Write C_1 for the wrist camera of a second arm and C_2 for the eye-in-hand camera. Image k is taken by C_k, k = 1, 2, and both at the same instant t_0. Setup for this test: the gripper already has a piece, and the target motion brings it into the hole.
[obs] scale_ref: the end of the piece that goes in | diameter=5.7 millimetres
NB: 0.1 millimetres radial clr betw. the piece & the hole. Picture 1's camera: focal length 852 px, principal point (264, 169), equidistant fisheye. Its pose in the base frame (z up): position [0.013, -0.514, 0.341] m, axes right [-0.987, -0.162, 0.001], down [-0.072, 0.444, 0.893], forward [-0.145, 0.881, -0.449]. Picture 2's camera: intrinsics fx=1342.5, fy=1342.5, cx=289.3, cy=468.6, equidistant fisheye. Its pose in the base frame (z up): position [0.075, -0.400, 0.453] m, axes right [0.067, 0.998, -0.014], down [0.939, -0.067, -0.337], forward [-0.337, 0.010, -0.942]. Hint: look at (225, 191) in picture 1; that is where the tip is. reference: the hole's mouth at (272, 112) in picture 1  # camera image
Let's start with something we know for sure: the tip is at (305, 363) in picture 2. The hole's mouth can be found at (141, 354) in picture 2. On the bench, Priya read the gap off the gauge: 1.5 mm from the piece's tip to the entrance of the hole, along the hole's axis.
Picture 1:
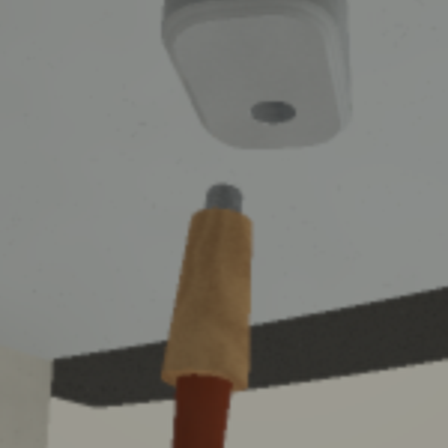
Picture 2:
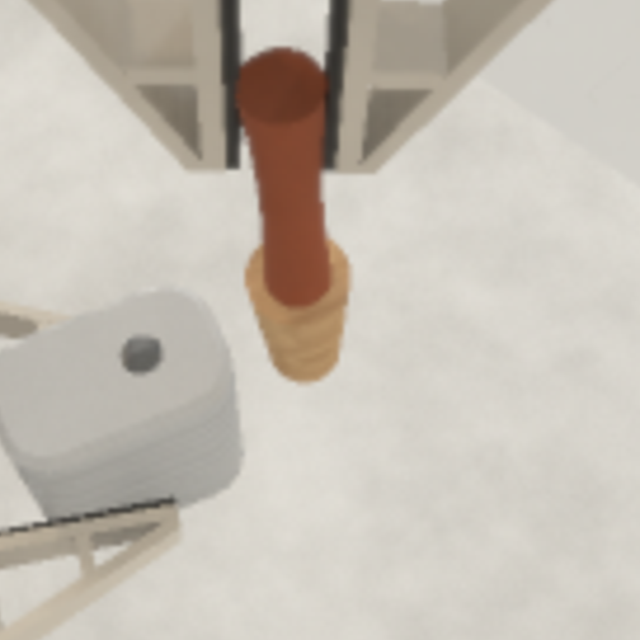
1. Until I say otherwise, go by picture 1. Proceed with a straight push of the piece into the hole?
No. Swing the piece's rear end 4° right and 3° away from the camera, pivoting on its tip. Shift the piece 6.5 mm right and 22.1 mm towards the camera. Then slide it straight in.
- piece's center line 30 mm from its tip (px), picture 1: (204, 378)
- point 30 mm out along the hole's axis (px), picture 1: (269, 331)
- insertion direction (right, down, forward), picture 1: [0.02, -0.89, 0.45]
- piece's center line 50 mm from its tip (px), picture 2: (291, 202)
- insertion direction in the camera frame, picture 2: [0.01, 0.32, 0.95]
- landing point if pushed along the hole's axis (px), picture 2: (305, 367)
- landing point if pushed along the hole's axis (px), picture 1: (225, 183)

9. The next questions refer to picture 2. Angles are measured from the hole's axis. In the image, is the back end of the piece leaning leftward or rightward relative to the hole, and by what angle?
Leftward, 2°

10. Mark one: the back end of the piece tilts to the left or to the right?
left

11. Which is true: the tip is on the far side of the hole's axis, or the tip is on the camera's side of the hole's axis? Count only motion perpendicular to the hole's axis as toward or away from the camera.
camera's side

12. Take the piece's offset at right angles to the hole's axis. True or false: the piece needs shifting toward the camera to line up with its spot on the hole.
False
